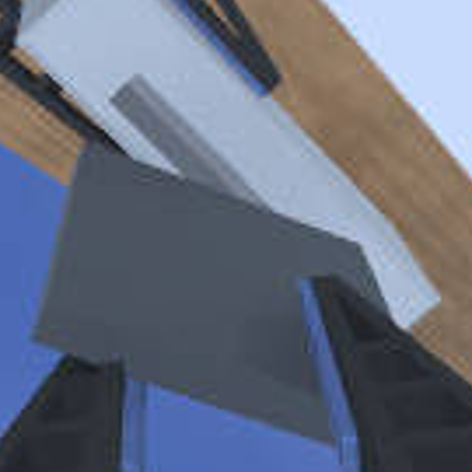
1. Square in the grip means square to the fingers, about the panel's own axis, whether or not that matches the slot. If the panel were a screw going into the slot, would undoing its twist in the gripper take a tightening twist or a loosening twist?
It would take a loosening twist of 29 degrees.
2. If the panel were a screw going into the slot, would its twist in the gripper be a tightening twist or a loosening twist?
It would be a tightening twist of 29 degrees.
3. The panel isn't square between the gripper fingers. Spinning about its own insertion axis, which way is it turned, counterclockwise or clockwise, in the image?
clockwise
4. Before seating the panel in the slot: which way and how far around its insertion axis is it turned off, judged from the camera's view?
counterclockwise 25°
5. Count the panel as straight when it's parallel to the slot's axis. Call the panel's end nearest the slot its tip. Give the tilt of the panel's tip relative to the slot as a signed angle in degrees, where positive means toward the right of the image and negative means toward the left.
+3°
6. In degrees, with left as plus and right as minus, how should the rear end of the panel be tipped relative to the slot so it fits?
-3°
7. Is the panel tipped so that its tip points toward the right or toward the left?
Its tip points toward the right.
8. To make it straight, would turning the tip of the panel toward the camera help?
Yes
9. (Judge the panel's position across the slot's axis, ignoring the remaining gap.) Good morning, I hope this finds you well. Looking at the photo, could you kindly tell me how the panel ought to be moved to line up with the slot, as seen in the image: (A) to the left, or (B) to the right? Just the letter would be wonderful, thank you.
B
